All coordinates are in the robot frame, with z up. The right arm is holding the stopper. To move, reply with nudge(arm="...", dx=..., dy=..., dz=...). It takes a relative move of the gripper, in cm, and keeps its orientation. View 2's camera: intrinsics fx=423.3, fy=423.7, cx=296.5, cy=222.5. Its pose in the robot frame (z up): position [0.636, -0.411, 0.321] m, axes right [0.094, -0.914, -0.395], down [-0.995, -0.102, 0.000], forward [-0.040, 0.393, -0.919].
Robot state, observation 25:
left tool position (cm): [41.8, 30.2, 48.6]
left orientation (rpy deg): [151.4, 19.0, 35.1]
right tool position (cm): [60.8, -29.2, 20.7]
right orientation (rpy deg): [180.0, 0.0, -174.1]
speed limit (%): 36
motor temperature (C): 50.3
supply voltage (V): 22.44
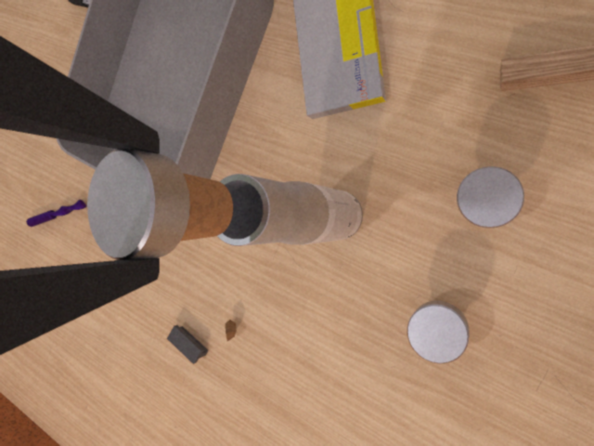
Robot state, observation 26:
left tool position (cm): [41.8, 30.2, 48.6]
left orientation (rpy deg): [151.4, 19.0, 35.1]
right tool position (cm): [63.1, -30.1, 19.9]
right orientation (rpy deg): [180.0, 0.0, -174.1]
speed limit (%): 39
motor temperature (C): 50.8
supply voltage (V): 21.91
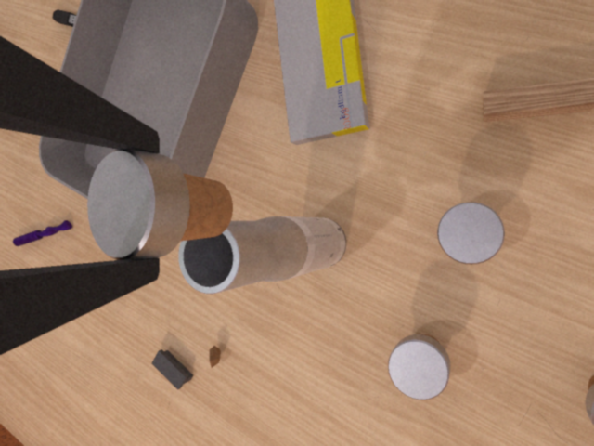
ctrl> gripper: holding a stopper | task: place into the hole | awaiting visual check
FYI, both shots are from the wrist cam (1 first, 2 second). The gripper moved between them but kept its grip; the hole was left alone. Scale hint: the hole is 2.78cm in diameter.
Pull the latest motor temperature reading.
50.8 C
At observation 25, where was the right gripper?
[60.8, -29.2, 20.7]
